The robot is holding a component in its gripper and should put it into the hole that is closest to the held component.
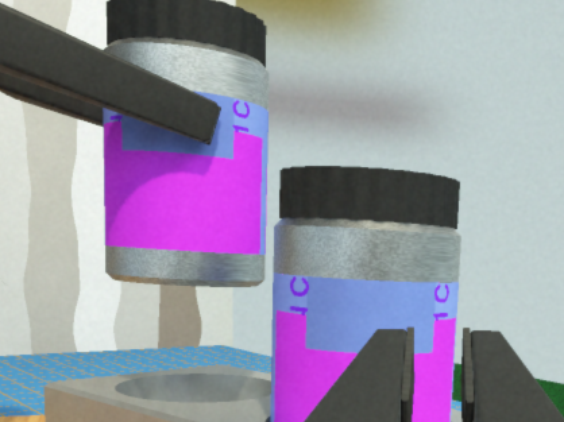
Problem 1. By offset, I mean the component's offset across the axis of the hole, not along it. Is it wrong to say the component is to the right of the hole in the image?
Yes
